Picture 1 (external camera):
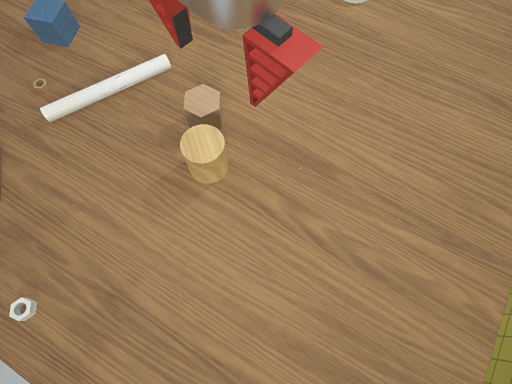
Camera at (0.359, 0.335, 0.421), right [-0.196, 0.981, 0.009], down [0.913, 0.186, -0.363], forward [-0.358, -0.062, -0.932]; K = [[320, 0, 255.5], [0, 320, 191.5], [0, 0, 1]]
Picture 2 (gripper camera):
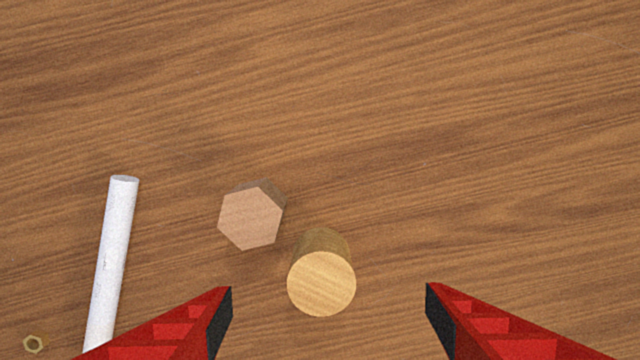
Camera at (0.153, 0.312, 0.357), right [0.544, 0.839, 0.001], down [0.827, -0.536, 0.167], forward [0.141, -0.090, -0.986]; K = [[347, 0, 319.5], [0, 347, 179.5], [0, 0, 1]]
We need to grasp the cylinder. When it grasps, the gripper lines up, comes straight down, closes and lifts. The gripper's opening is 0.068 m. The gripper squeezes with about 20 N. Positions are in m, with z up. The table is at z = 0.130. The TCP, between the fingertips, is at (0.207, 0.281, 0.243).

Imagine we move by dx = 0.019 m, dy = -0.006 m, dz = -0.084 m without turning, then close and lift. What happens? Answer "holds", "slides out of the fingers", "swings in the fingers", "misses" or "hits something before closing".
holds

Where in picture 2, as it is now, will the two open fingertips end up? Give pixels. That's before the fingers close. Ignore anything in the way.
(277, 260) and (390, 258)

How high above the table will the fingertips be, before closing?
0.029 m

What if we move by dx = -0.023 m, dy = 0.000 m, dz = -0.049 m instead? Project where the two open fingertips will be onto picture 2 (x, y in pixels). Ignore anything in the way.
(229, 212) and (370, 209)

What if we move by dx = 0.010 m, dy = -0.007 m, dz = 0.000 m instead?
(231, 332) and (421, 329)

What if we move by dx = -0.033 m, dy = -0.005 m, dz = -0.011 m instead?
(176, 224) and (359, 221)

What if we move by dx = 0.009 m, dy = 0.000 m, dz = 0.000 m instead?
(247, 321) and (437, 317)

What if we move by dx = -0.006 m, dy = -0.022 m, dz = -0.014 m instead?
(186, 299) and (358, 296)

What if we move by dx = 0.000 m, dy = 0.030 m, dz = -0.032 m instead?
(306, 228) and (462, 225)
